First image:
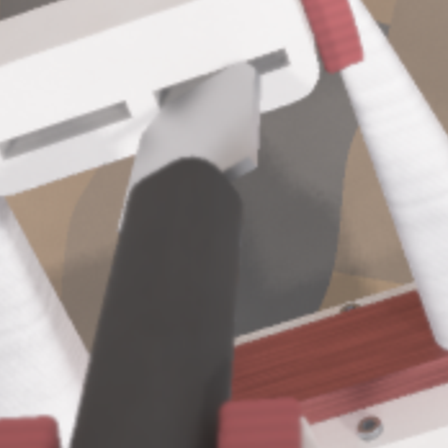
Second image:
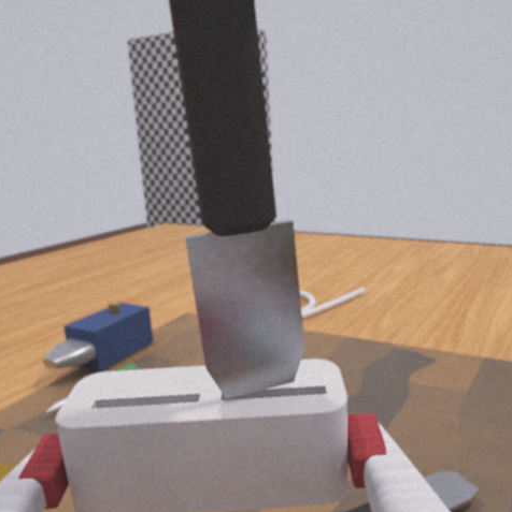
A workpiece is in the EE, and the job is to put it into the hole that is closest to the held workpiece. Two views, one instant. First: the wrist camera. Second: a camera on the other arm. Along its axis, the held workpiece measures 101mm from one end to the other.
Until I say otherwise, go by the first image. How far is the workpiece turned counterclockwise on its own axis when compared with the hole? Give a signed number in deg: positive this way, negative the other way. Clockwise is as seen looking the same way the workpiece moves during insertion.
+13.8
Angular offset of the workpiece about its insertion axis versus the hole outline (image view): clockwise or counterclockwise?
counterclockwise
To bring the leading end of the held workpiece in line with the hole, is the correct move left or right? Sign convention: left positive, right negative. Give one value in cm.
-0.29
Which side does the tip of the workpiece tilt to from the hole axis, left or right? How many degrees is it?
right, 2.9 deg
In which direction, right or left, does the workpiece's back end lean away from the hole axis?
left
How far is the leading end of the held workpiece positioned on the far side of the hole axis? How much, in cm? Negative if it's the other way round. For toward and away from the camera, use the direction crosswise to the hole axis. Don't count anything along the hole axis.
+0.08
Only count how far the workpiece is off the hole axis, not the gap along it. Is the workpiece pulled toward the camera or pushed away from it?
pushed
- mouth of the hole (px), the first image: [221, 78]
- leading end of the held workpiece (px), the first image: [203, 85]
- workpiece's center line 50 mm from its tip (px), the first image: [178, 254]
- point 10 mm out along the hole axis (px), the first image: [221, 105]
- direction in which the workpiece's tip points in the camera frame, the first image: [0.01, -0.37, 0.93]
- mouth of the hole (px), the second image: [273, 392]
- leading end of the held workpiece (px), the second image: [259, 389]
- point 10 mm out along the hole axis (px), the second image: [271, 352]
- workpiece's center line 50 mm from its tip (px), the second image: [231, 159]
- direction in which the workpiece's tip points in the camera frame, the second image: [0.10, 0.95, 0.29]
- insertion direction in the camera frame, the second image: [0.05, 0.95, 0.30]
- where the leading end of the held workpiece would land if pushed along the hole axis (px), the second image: [260, 393]
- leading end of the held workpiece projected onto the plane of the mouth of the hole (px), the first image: [204, 82]
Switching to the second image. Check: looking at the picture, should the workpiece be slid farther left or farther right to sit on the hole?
Farther right
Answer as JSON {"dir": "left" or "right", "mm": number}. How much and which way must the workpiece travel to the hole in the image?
{"dir": "right", "mm": 3.0}
